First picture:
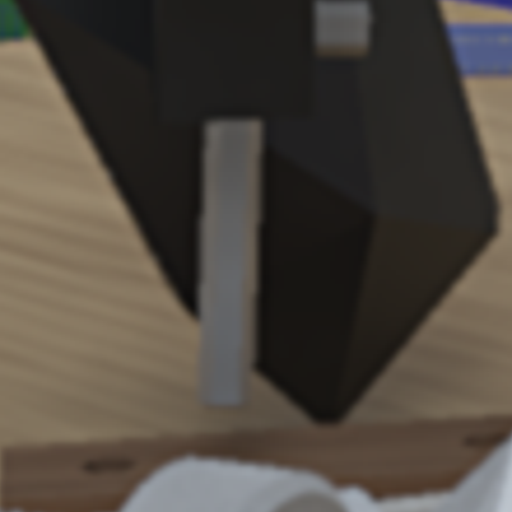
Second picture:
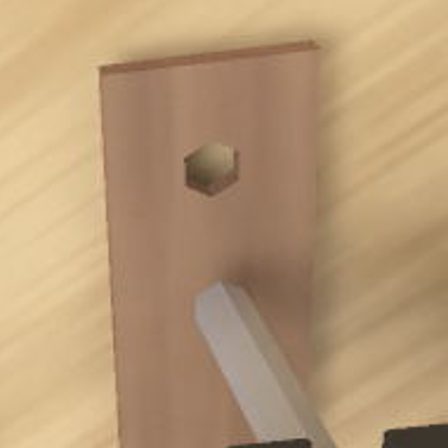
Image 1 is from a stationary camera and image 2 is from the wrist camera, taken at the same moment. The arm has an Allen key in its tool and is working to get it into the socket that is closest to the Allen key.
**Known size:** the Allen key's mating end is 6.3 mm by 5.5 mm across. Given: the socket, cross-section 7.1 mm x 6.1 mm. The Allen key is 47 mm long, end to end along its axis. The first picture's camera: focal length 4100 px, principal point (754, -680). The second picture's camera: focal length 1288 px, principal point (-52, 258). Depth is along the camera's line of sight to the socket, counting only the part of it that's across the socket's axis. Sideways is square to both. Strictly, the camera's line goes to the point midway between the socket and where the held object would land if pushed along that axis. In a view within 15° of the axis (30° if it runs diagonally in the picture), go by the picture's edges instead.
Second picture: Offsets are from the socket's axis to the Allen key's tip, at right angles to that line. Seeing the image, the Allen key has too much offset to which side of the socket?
The left
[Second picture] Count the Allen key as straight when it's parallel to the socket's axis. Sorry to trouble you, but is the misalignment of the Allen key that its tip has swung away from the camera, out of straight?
No
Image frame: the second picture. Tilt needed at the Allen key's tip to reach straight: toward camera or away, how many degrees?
Away, 4°
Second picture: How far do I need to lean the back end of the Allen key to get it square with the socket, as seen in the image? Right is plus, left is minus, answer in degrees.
-3°
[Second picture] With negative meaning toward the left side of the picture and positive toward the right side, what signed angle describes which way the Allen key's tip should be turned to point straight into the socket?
+3°
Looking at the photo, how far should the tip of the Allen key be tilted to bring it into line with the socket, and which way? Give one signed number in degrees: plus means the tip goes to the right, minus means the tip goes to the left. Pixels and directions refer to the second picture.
3°
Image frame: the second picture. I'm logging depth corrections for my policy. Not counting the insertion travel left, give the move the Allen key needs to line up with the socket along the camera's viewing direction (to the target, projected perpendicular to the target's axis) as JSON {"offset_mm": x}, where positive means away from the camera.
{"offset_mm": -12}
